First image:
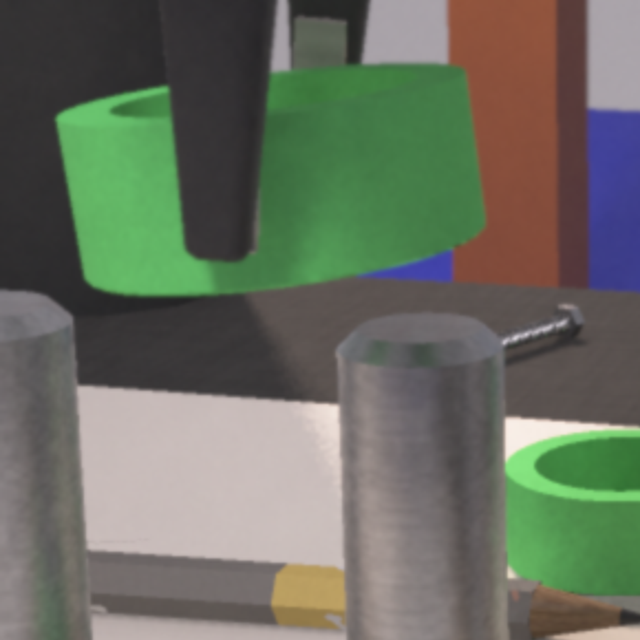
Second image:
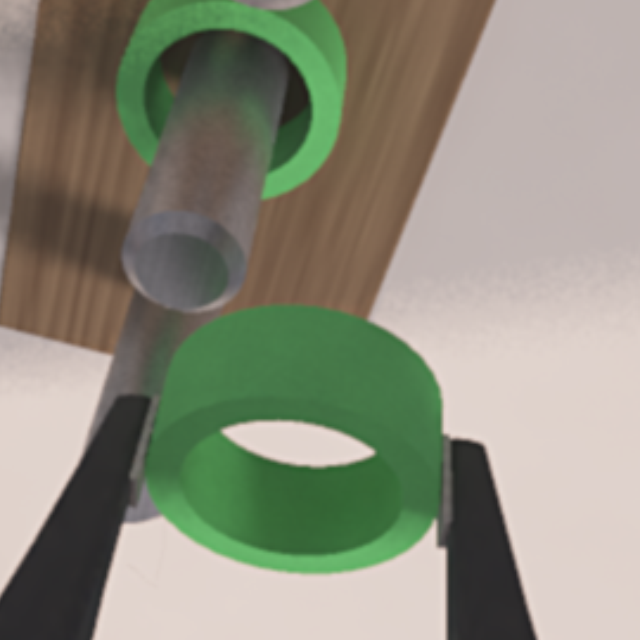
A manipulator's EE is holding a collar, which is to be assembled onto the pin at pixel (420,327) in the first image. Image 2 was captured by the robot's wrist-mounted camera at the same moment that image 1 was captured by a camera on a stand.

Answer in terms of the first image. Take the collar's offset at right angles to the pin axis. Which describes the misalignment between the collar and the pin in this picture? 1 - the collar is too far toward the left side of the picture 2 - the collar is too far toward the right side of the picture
1
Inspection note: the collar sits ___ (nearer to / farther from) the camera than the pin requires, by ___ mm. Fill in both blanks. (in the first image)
Nearer to, 16.1 mm
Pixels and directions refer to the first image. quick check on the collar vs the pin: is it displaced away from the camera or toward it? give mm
toward the camera, 16.1 mm
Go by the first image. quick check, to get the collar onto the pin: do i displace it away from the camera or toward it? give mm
away from the camera, 16.1 mm
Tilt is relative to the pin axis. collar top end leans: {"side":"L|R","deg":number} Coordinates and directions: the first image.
{"side":"L","deg":6}
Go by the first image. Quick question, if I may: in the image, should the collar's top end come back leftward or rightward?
It should come back 6° rightward.
